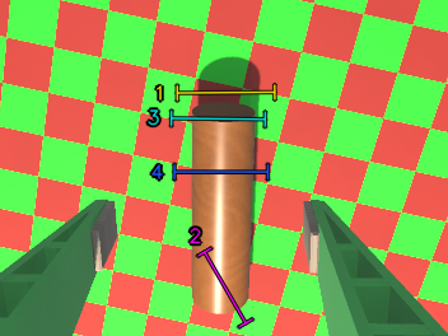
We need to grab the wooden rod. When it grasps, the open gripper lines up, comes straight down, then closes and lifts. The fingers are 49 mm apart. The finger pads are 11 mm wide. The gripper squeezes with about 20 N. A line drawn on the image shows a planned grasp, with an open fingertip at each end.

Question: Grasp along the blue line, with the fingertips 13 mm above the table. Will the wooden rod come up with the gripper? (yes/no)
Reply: yes
